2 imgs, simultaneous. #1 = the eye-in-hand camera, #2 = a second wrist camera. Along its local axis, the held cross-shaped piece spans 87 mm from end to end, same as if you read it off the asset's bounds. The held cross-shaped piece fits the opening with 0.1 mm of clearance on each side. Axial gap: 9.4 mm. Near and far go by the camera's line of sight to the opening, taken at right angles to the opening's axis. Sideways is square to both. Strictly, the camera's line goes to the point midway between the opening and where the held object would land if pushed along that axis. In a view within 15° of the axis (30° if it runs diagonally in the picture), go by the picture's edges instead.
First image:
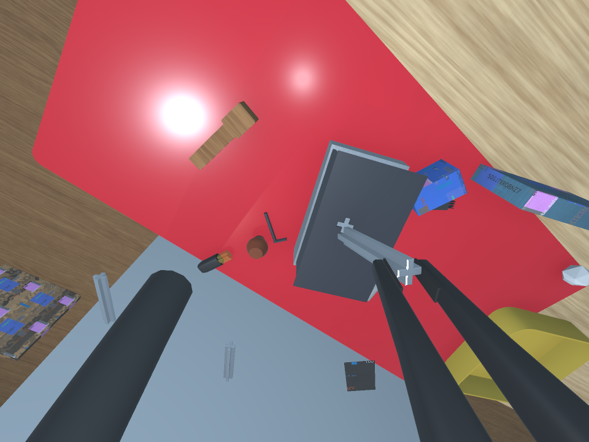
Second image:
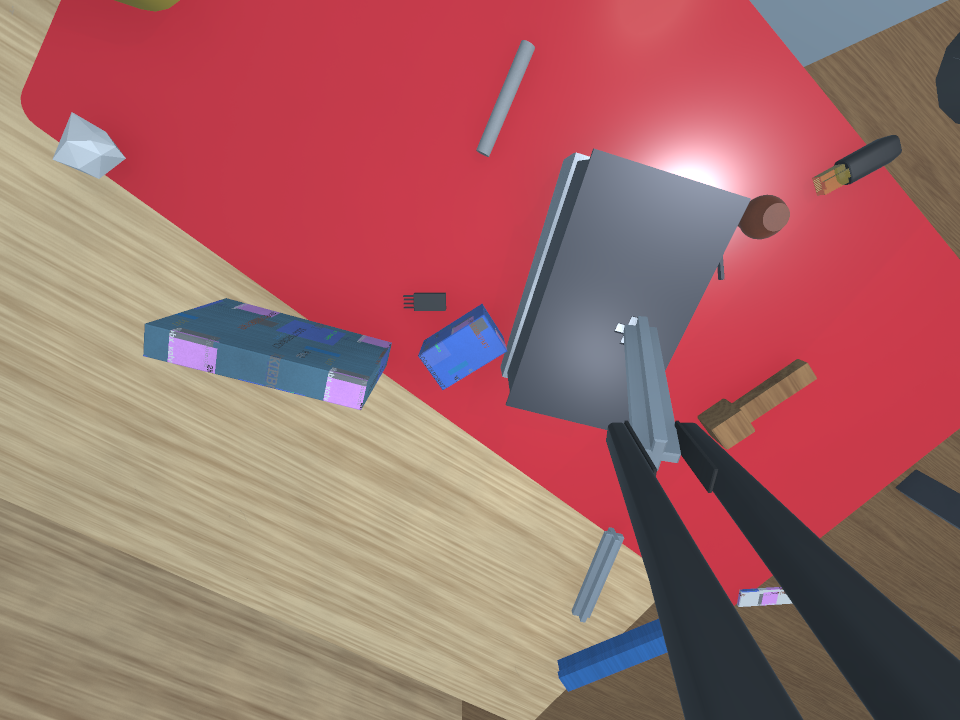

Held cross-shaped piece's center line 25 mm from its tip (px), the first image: [358, 242]
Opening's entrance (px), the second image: [630, 331]
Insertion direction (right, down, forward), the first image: [0.00, -0.40, 0.91]

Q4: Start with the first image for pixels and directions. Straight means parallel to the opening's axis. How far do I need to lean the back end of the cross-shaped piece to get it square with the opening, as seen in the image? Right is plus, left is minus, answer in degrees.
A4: -17°

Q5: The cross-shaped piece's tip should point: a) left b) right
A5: b
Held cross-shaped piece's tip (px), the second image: [639, 329]

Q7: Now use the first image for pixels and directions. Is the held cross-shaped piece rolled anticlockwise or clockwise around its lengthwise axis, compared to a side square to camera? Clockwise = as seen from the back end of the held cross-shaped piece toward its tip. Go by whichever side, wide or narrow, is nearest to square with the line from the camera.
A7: Anticlockwise
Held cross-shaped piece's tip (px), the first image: [345, 235]
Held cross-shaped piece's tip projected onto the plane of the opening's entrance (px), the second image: [633, 323]
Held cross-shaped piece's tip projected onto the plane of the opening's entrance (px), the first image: [343, 230]

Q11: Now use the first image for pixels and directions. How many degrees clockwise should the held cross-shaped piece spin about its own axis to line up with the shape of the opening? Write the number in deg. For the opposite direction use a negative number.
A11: 15
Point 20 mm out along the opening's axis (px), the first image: [349, 236]
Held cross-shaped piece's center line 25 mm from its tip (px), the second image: [643, 356]
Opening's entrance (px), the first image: [345, 226]
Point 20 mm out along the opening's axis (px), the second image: [643, 344]

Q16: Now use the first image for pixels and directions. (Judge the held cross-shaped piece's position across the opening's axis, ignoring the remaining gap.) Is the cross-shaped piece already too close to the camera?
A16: No

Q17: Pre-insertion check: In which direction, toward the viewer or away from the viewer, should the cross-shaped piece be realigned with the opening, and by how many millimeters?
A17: Toward the viewer, 4 mm

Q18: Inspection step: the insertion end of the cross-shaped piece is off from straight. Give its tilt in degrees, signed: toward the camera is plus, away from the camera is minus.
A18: -6°

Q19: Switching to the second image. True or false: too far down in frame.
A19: False

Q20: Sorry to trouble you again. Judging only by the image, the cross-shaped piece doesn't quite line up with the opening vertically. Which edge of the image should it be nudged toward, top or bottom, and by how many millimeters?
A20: Bottom, 4 mm
